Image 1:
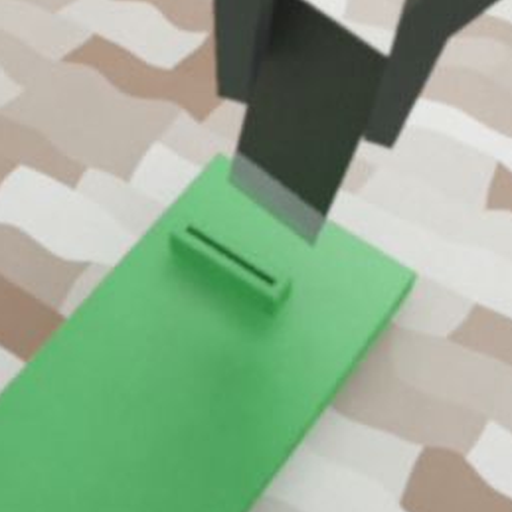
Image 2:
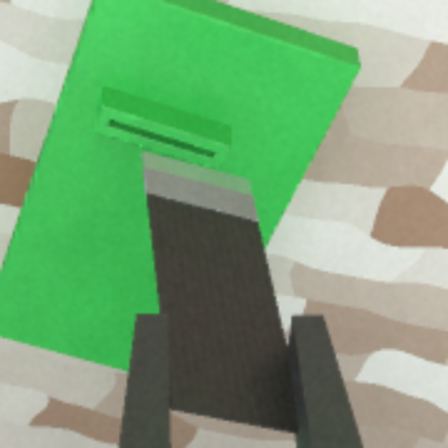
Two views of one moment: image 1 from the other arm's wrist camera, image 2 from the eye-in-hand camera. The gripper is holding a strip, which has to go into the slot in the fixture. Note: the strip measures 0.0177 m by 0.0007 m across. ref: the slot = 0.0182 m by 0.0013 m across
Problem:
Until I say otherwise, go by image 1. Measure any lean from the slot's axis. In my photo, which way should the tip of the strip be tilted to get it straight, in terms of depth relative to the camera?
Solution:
Toward the camera

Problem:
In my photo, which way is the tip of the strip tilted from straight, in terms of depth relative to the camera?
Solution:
Away from the camera

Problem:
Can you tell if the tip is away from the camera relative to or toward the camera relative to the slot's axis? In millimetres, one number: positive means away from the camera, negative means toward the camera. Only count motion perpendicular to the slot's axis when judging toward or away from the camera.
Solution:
+2

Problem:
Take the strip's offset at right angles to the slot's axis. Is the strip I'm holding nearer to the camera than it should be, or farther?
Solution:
It's farther than it should be.

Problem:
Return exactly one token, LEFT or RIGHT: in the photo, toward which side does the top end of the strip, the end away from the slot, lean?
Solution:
RIGHT

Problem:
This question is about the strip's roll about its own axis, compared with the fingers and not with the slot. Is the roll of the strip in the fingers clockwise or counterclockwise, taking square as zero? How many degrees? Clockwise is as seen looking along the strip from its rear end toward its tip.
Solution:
clockwise, 20.3°
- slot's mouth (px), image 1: [230, 254]
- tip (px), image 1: [270, 212]
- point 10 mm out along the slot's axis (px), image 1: [231, 223]
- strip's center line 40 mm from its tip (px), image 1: [320, 67]
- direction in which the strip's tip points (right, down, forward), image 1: [-0.12, 0.47, 0.87]
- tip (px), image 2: [195, 167]
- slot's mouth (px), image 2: [161, 140]
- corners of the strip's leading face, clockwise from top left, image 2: [142, 151], [248, 179], [247, 182], [141, 154]
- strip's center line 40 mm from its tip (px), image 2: [229, 360]
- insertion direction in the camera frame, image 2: [0.04, -0.61, 0.79]
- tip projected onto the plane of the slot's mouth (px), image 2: [196, 125]
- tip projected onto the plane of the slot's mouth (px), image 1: [267, 249]
